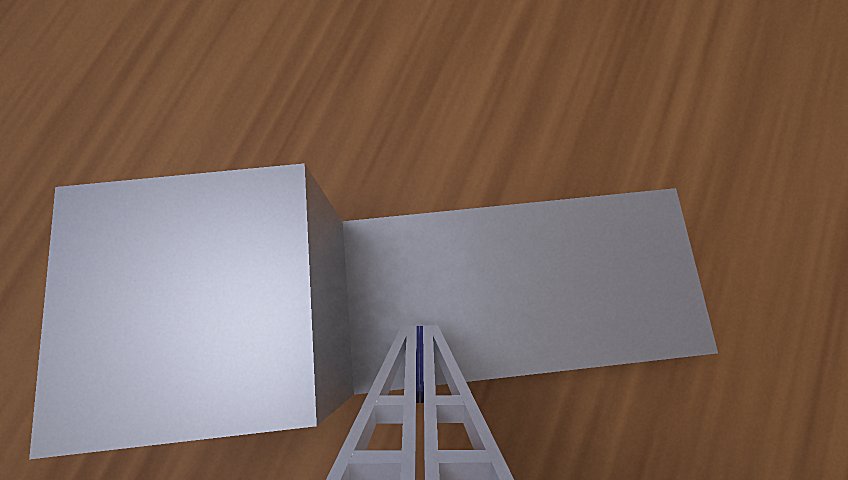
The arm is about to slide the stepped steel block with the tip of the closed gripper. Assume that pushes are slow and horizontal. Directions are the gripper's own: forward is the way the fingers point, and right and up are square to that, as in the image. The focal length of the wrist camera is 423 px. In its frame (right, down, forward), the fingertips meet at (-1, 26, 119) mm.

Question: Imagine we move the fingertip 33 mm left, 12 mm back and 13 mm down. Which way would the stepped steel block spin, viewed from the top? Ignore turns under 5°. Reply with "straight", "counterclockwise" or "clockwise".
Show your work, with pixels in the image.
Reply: The push goes from (419, 331) to (297, 399).
In the image, it goes mostly left.
The center of mass is at (340, 301).
The push's line passes below the center of mass.
Pushing left, below the center of mass, turns it clockwise.
Answer: clockwise

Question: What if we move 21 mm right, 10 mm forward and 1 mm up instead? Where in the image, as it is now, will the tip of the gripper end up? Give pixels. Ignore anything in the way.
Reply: (490, 304)
